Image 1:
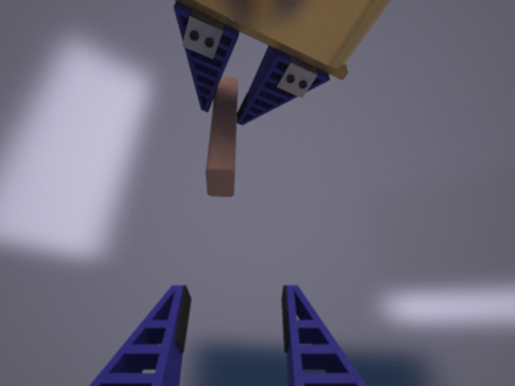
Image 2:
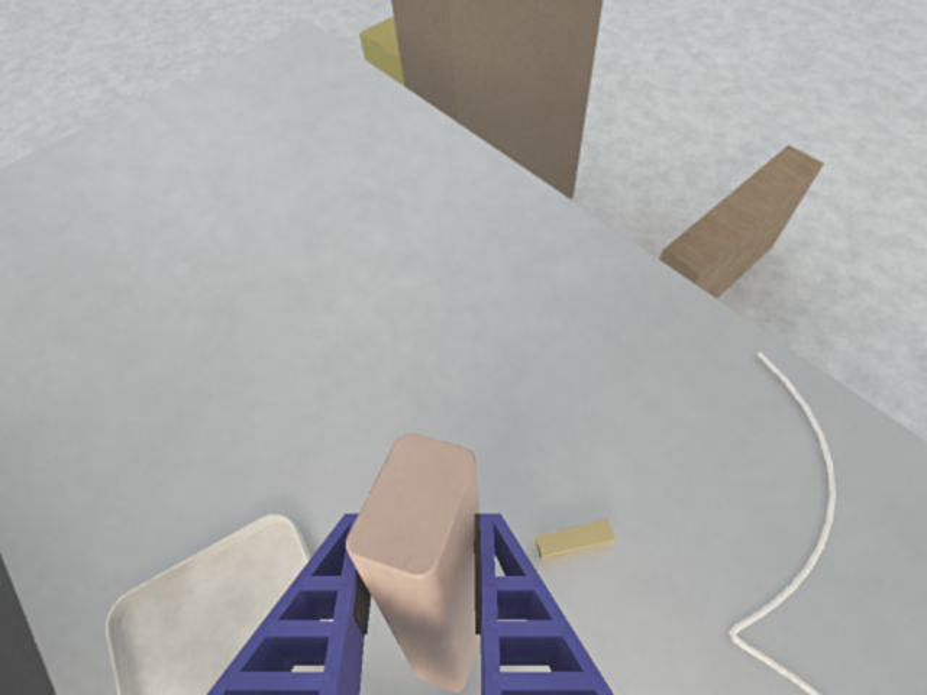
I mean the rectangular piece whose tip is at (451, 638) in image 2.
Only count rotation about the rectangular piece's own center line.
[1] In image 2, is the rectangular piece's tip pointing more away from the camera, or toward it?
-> Away

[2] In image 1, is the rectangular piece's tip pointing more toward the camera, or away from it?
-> Toward

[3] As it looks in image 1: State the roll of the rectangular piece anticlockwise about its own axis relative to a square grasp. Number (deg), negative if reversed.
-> 19
